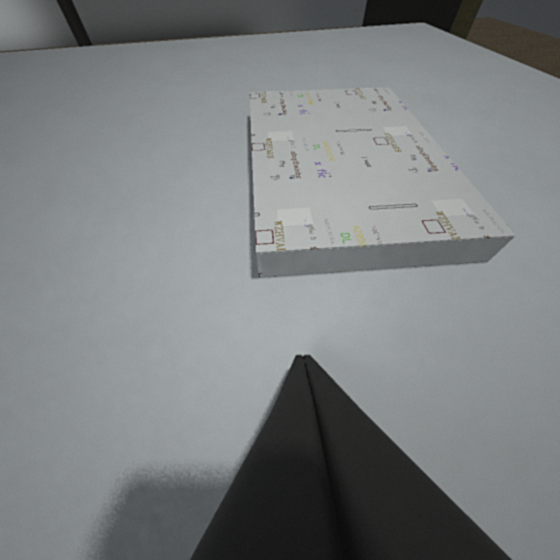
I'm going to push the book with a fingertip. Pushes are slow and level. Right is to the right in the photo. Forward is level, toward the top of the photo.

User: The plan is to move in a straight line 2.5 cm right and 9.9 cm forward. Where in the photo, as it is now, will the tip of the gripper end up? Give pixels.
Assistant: (333, 209)

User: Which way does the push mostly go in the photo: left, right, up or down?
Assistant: up

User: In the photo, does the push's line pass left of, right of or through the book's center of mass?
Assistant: Through it

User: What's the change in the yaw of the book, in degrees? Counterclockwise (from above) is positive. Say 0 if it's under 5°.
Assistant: 0
